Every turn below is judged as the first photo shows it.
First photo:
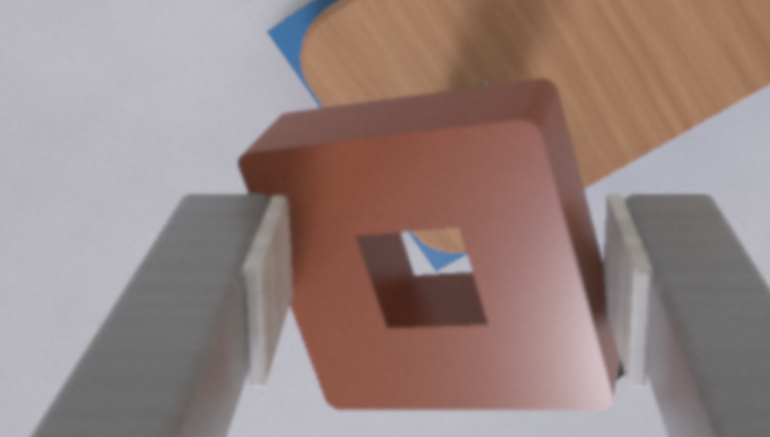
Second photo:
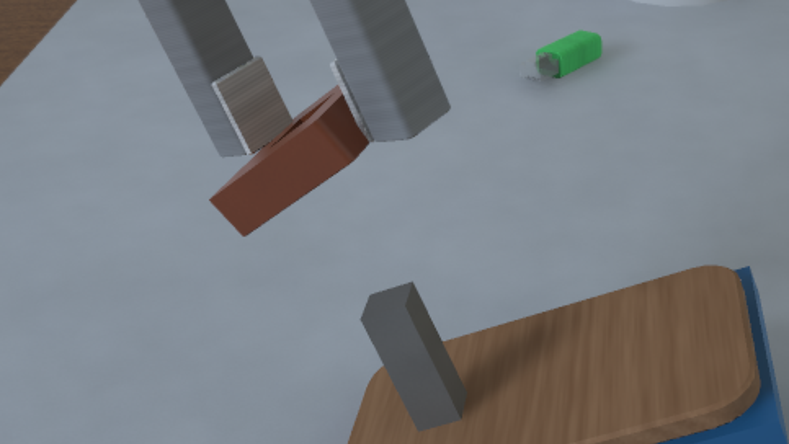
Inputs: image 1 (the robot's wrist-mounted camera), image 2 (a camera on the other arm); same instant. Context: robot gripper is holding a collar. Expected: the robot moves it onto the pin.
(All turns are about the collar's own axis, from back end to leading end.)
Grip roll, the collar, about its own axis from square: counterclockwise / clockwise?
counterclockwise
